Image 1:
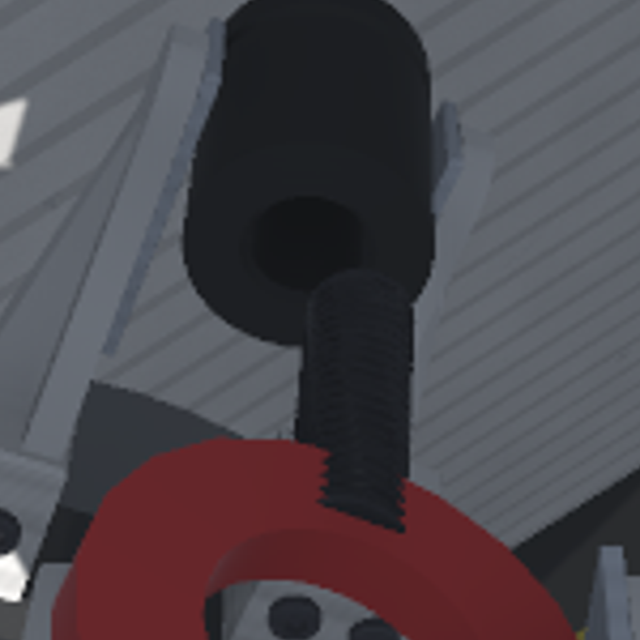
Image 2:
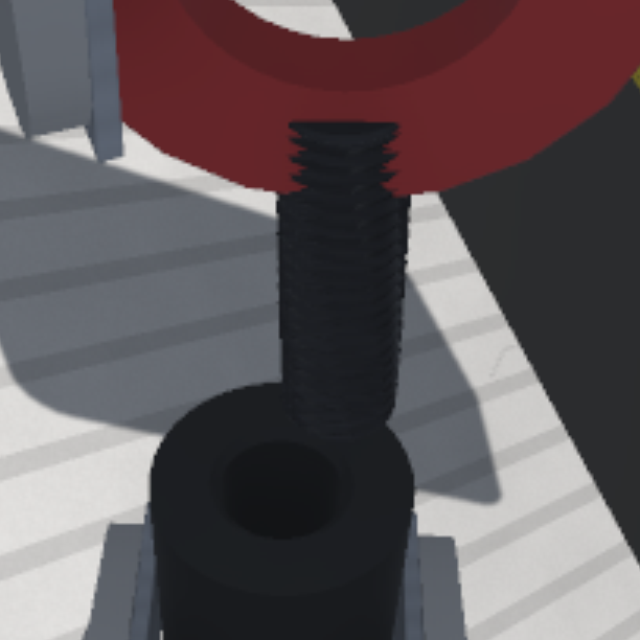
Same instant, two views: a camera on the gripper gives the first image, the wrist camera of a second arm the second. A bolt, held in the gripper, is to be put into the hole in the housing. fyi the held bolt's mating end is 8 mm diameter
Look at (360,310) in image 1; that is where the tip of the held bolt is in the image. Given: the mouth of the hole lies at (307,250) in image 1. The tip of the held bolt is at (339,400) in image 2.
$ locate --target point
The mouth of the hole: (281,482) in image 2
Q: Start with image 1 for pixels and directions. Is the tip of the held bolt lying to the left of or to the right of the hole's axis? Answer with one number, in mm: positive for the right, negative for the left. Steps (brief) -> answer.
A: Tip at (360,310), hole at (307,250)
Gap along the axis ≈ 7.4 mm
Pushed straight in, it lands at (361,250)
Its miss has a component of 53.9 px to the right
Scale that way ≈ 13.17 px/mm
Offset = 53.9 / 13.17 = 4.1 mm
=> 4.1
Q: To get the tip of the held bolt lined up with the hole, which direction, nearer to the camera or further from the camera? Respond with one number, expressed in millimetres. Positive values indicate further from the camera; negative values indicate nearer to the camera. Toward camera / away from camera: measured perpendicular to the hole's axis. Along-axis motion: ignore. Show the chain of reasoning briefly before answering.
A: Image 1: tip at (360,310), hole at (307,250)
Image 2: tip at (339,400), hole at (281,482)
Let g be the gap along the axis, d the offset away from image 1's camera, and s the offset to the right in image 1
s ≈ 4.1 mm
In image 1 it looks 4.1 mm out along the axis: 0.59 g + 0.81 d - 0.02 s = 4.1
In image 2 it looks 5.7 mm out along the axis: 0.6 g - 0.75 d + 0.27 s = 5.7
Solving: g = 7.4 mm, d = -0.2 mm
=> 0.2
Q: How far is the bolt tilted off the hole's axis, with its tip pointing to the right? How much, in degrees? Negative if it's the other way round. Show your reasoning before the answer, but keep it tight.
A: Tip at (360,310)
30 mm back along its center line: (340,601)
If it were straight, that would be at (353,614)
The difference has a component of 13.4 px to the left
At about 16.4 px/mm, that's 13.4 / 16.4 = 0.8 mm
Its tail end leans asin(0.8 / 30) = 2° that way, so its tip points to the right
=> 2
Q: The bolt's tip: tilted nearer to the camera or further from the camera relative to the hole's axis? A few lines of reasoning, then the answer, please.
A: Tip at (360,310)
30 mm back along its center line: (340,601)
If it were straight, that would be at (353,614)
The difference has a component of 12.0 px nearer to the camera
At about 11.14 px/mm, that's 12.0 / 11.14 = 1.1 mm
Its tail end leans asin(1.1 / 30) = 2° that way, so its tip points further from the camera
=> further
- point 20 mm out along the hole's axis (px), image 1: (297,425)
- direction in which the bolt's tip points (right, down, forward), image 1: [0.07, -0.66, 0.74]
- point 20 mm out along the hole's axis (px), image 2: (287,284)
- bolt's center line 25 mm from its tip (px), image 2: (345,93)
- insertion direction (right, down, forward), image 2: [0.02, 0.62, 0.79]
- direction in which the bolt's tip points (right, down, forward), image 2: [0.05, 0.64, 0.77]
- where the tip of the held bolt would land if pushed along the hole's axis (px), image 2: (333,466)
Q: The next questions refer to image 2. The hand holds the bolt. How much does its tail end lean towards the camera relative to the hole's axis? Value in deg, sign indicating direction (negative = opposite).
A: -1
